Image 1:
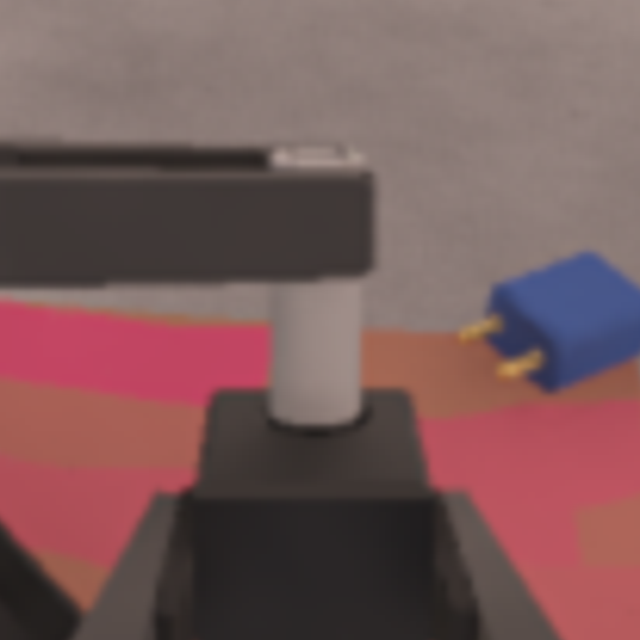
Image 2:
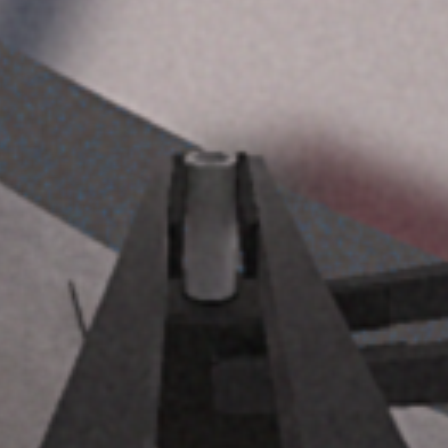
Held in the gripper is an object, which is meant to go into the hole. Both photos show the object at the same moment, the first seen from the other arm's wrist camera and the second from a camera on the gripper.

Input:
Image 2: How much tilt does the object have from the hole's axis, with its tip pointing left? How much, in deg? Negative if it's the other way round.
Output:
0
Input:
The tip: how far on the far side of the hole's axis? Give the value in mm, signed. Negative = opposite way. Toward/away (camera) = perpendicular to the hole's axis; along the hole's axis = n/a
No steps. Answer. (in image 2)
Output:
-0.1
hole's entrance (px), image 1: x=315, y=413
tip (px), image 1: x=314, y=410
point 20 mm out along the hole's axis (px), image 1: x=315, y=227
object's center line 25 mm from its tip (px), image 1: x=316, y=176
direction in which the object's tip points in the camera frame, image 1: [-0.01, 1.00, 0.08]
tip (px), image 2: x=210, y=289
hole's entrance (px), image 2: x=211, y=290
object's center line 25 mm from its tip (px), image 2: x=210, y=168
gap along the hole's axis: 0.2 mm
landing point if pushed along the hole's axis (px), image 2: x=210, y=290
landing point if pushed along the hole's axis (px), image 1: x=314, y=412
